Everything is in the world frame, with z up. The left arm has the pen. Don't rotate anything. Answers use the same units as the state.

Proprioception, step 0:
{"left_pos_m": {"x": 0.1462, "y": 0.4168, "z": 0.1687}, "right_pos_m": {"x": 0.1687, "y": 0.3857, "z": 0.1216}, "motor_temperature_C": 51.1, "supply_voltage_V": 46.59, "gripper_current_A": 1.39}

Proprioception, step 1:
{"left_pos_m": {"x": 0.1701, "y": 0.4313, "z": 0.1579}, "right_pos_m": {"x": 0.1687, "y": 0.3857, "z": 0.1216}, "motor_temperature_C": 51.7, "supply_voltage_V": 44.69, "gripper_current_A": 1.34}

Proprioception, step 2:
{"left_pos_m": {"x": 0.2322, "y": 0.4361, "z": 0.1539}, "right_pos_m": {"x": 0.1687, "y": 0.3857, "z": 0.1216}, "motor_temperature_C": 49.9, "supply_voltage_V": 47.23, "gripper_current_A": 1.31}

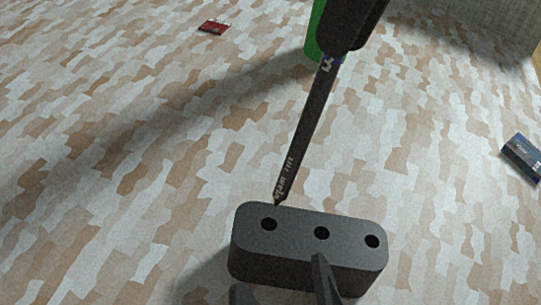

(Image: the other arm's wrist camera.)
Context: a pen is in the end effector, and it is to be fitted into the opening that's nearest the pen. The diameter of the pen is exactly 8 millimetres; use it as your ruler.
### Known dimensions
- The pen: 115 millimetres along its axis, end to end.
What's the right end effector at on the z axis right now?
0.1216 m
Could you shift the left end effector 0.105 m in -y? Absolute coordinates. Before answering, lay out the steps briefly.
Now at {"x": 0.2322, "y": 0.4361, "z": 0.1539}
Move by {"x": 0.0000, "y": -0.1050, "z": 0.0000}
x: 0.2322 + 0.0000 = 0.2322
y: 0.4361 - 0.1050 = 0.3311
z: 0.1539 + 0.0000 = 0.1539
Answer: {"x": 0.2322, "y": 0.3311, "z": 0.1539}
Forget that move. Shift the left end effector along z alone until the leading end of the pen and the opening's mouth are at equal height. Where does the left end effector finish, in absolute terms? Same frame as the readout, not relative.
{"x": 0.2322, "y": 0.4361, "z": 0.1347}
